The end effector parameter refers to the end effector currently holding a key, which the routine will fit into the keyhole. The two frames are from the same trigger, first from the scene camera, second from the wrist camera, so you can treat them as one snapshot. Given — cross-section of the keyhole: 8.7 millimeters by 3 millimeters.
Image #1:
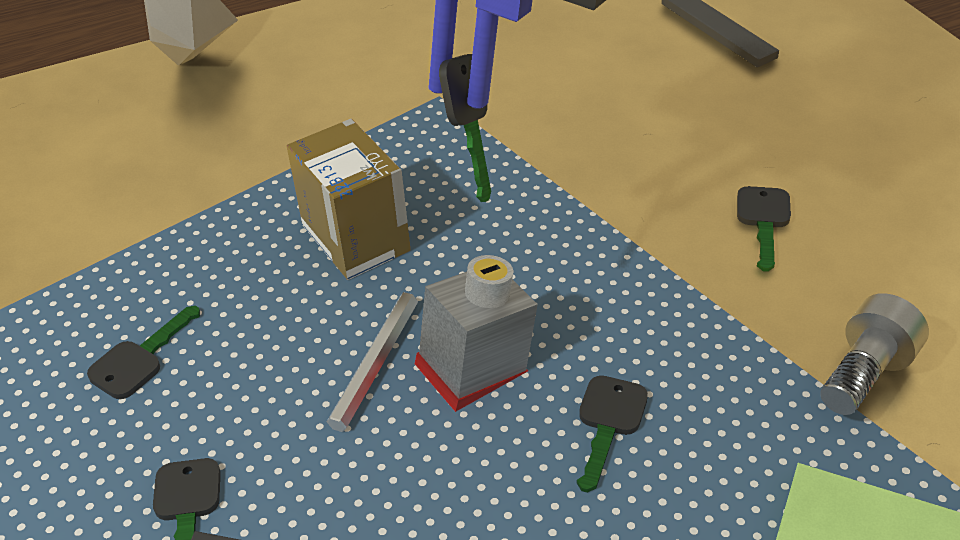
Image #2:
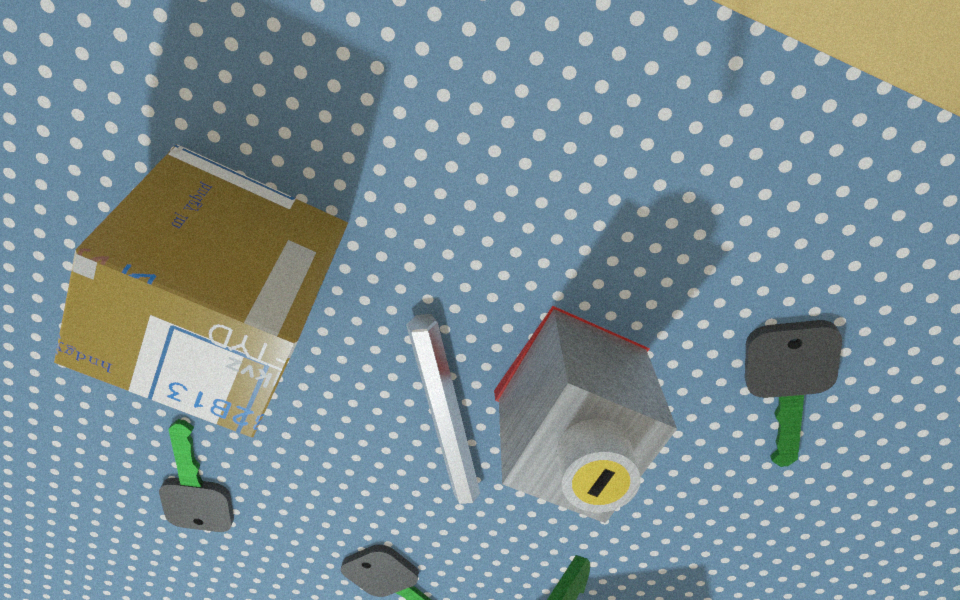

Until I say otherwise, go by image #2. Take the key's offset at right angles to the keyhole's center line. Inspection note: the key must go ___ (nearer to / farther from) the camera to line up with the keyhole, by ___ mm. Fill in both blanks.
Farther from, 5 mm
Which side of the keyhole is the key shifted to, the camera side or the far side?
The camera side, 5 mm.
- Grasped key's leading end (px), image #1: [485, 201]
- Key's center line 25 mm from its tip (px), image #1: [473, 139]
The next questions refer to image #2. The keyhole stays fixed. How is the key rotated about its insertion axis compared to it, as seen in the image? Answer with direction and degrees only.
counterclockwise 26 degrees
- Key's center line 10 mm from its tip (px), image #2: [568, 593]
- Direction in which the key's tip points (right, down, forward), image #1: [0.19, 0.95, 0.24]
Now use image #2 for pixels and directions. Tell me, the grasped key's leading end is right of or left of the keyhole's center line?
Left
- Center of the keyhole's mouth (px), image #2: [601, 482]
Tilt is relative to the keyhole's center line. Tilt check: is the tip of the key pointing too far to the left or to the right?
right
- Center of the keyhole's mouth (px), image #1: [490, 269]
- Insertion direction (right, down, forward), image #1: [-0.10, 0.78, 0.62]
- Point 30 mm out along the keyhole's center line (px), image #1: [498, 210]
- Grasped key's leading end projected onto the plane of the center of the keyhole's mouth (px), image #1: [478, 257]
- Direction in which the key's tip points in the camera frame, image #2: [0.44, -0.21, 0.87]
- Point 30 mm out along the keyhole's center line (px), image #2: [622, 582]
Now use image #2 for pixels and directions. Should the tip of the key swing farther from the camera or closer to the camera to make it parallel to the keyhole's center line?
Closer
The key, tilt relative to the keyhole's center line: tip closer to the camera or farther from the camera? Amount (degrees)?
20° farther
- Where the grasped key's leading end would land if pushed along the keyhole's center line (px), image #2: [569, 471]
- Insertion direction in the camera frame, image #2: [0.00, -0.47, 0.88]
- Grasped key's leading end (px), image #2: [584, 566]
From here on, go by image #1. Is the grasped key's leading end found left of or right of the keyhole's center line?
Left
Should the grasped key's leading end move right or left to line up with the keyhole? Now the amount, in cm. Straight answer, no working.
0.6 cm right
